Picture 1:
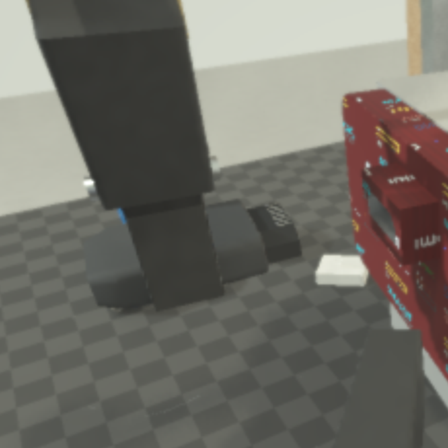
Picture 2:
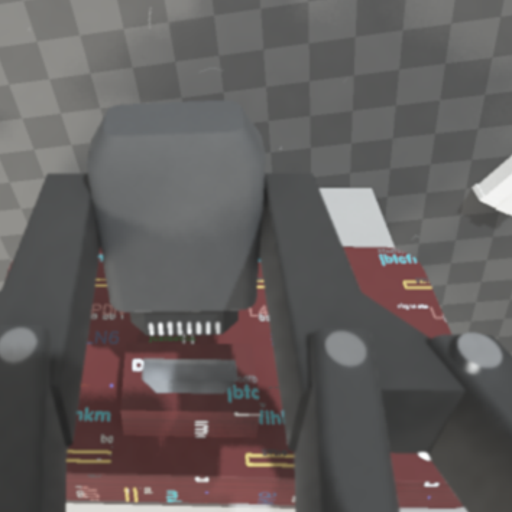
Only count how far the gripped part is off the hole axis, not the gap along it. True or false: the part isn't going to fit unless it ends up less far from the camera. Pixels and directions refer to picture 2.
False

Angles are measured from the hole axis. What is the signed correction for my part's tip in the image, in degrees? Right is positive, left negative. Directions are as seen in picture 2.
-2.2°

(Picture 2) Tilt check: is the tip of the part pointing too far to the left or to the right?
right

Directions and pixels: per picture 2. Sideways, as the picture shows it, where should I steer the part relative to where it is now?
Further right

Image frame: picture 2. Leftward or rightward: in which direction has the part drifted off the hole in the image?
Leftward

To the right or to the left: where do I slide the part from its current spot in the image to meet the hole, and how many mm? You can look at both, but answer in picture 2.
To the right, 1 mm
